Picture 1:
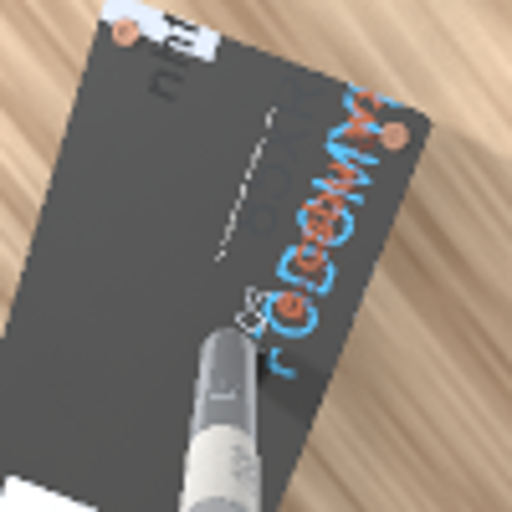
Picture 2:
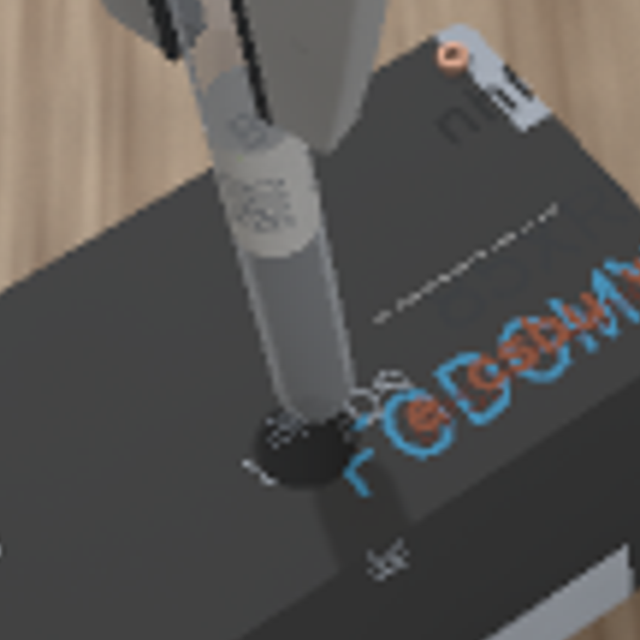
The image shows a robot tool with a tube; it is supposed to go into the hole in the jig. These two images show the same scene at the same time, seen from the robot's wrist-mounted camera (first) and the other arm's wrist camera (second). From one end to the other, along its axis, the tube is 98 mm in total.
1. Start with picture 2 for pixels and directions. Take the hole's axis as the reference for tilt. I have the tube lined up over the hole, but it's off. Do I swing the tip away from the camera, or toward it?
Toward the camera.
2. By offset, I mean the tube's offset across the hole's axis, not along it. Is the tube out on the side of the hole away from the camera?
Yes
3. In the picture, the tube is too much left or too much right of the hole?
Too much right
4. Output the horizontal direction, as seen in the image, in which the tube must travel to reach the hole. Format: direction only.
left
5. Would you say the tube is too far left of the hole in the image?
No
